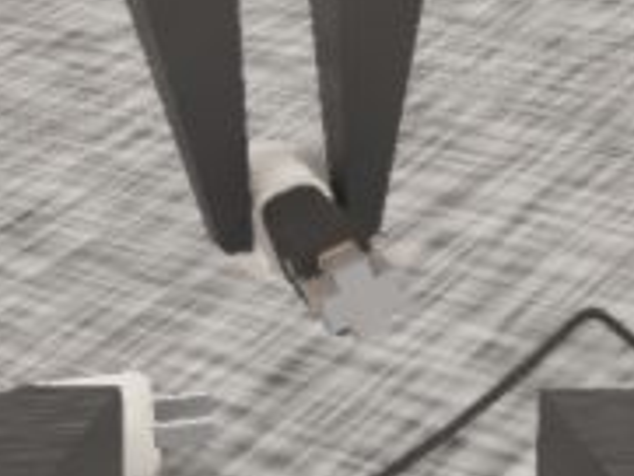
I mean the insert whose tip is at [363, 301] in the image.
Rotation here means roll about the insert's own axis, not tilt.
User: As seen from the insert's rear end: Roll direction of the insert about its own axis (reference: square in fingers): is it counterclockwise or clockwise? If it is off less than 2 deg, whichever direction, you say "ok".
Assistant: clockwise
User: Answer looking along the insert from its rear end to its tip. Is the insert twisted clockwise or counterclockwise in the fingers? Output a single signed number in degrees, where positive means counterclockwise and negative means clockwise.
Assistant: -18
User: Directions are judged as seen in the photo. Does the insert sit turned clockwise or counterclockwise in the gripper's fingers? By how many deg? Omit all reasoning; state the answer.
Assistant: 18 deg counterclockwise
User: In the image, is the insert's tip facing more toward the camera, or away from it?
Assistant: toward
